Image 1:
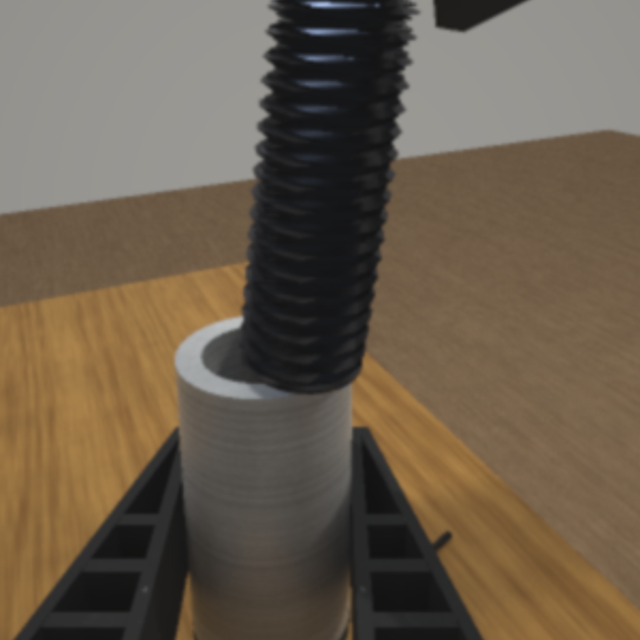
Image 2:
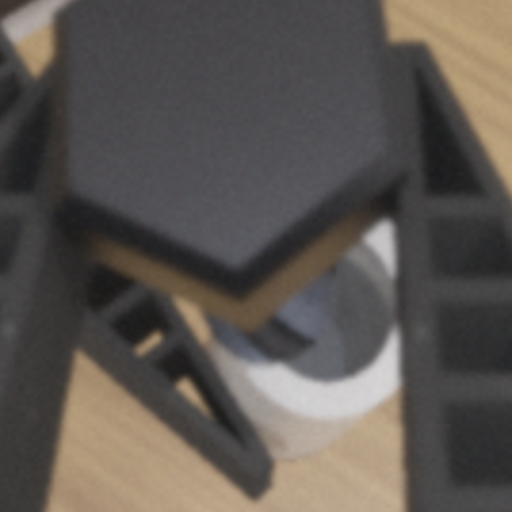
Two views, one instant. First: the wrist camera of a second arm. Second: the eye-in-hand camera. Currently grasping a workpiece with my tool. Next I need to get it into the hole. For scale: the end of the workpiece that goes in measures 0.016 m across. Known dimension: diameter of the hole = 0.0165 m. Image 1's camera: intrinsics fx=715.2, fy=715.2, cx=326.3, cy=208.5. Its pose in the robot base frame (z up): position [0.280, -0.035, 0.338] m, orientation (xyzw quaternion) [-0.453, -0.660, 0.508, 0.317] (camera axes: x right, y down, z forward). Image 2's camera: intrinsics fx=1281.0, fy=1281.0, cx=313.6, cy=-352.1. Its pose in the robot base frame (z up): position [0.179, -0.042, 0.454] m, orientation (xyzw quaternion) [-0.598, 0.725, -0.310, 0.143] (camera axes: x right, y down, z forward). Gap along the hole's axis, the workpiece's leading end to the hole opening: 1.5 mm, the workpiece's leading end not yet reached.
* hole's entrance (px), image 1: (264,351)
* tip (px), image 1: (301,359)
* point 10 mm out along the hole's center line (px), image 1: (262,281)
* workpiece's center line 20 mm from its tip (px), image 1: (319,211)
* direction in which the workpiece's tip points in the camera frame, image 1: [-0.12, 0.92, 0.37]
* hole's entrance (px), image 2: (326,301)
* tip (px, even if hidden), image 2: (268,290)
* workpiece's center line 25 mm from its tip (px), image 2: (256,235)
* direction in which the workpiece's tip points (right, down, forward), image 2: [0.02, 0.61, 0.79]
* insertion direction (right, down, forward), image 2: [-0.13, 0.61, 0.79]
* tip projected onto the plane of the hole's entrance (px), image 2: (267,292)
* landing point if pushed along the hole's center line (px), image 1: (301,369)
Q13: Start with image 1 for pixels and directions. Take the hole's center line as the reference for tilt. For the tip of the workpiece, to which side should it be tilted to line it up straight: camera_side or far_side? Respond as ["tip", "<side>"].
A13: ["tip", "camera_side"]
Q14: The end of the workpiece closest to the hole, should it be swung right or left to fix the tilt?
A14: It should be swung right.
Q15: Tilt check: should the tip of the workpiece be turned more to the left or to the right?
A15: right
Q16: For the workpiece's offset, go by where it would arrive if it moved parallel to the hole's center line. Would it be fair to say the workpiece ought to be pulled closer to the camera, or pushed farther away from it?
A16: pushed
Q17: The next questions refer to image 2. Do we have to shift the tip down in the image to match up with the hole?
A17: yes
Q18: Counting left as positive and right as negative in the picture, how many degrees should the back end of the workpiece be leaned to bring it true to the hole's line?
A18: -8.5°
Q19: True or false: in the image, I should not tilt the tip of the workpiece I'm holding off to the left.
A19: False
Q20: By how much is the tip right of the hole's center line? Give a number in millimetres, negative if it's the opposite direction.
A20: -6.8
